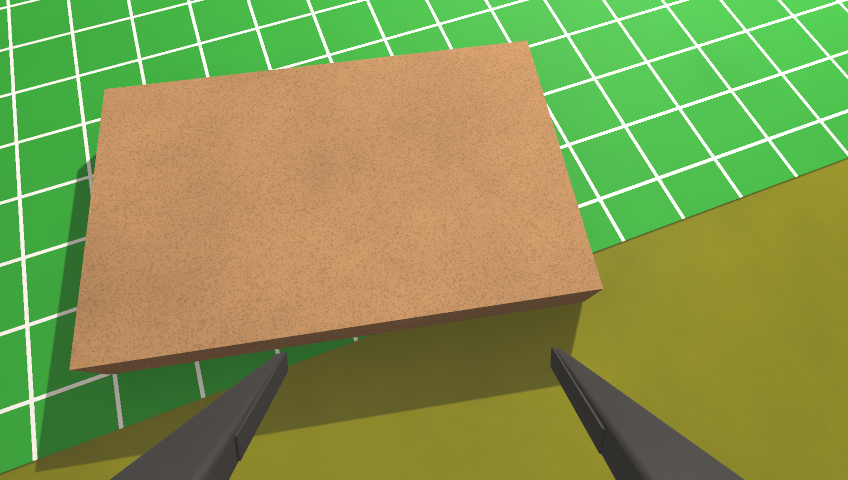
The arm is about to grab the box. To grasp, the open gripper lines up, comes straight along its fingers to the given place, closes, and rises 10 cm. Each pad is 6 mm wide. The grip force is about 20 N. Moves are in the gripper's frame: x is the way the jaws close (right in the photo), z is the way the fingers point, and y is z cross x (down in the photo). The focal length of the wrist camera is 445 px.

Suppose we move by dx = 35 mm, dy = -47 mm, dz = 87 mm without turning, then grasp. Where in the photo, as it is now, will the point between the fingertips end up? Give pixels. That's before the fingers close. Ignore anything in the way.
(493, 171)

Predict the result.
A finger hits the box on the way in.
